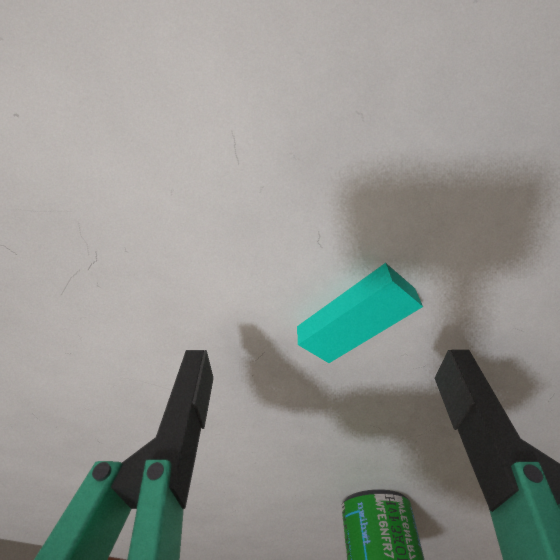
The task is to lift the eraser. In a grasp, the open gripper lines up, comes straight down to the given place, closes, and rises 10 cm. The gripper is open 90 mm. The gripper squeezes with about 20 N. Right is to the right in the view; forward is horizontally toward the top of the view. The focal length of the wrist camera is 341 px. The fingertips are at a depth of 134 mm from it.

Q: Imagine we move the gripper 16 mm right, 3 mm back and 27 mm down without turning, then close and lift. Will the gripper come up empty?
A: No

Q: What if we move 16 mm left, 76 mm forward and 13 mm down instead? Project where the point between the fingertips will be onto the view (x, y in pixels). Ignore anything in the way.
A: (285, 159)

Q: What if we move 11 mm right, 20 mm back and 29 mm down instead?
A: (338, 338)
